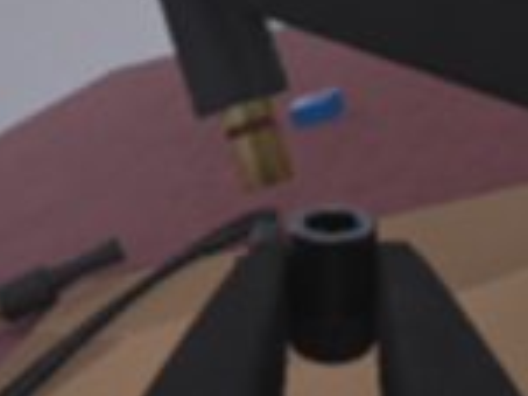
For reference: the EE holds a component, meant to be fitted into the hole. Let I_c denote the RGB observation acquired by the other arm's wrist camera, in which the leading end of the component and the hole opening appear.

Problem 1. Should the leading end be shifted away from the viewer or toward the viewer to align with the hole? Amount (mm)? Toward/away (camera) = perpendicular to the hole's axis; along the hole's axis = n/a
toward, 2.6 mm
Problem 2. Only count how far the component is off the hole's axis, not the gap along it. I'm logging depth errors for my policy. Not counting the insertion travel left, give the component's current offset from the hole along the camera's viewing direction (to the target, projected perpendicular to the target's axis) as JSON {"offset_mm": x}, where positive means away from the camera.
{"offset_mm": 2.6}
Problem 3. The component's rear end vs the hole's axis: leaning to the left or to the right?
left
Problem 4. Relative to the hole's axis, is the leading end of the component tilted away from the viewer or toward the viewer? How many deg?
toward, 15 degrees
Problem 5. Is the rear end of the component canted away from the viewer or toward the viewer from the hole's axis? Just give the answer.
away
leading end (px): (269, 184)
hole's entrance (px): (332, 221)
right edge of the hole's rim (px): (359, 220)
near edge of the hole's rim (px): (333, 232)
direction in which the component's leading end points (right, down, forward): [0.31, 0.95, 0.06]
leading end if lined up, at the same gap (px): (332, 188)
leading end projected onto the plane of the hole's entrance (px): (270, 216)
